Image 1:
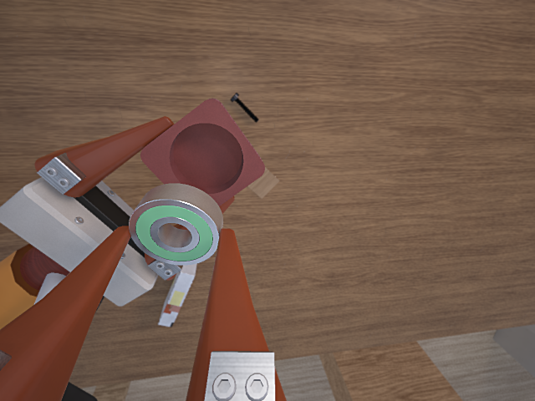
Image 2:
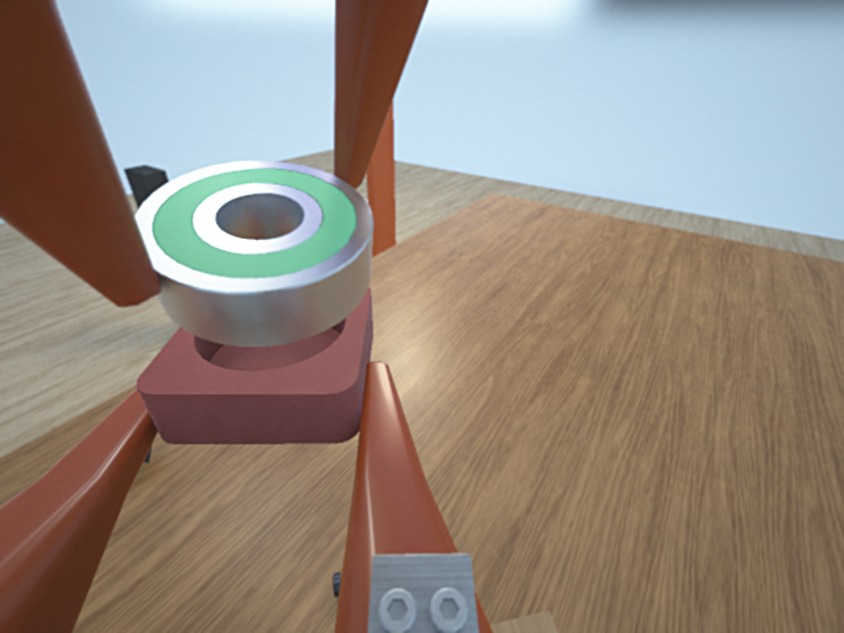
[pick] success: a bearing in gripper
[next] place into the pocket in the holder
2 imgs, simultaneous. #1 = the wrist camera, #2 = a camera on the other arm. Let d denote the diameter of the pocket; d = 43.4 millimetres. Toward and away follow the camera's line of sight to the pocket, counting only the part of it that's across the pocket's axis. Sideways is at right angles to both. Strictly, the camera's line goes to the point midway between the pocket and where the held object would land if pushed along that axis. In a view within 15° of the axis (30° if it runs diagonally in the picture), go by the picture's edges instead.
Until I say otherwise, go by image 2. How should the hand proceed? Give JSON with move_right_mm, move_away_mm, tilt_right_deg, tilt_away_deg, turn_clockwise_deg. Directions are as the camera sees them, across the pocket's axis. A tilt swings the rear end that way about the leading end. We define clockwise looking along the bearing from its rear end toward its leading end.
{"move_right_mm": -2.0, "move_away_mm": 26.1, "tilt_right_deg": 0, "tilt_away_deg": 15, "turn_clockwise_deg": 0}
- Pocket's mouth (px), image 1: [207, 160]
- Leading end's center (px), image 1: [182, 218]
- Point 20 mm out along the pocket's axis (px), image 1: [205, 169]
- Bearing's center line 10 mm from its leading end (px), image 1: [176, 231]
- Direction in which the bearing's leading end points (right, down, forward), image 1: [-0.01, -0.58, 0.82]
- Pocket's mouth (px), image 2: [273, 323]
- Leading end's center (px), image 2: [270, 268]
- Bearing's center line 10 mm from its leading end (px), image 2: [263, 230]
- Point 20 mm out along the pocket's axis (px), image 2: [260, 263]
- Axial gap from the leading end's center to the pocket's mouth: 30.3 mm
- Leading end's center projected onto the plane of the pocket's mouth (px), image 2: [292, 376]
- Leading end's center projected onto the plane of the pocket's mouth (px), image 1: [189, 196]
